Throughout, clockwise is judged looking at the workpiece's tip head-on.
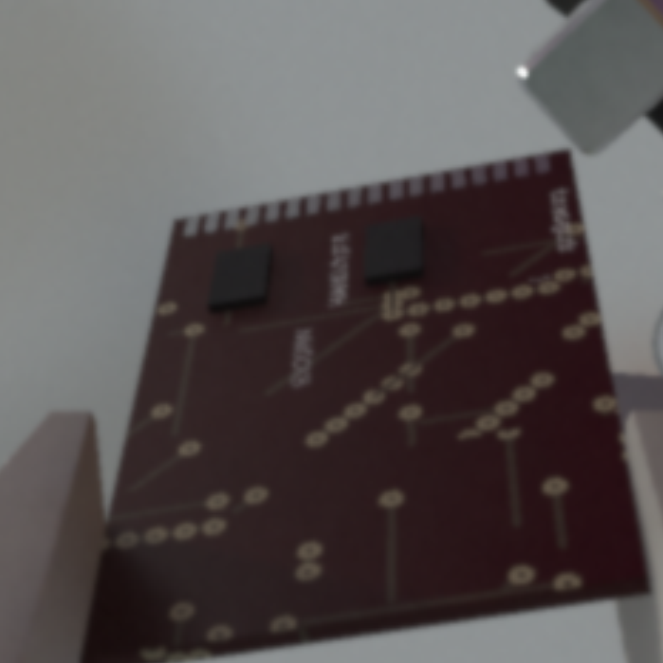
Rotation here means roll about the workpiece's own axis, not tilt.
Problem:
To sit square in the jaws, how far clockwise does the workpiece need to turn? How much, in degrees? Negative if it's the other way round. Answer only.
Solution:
-12
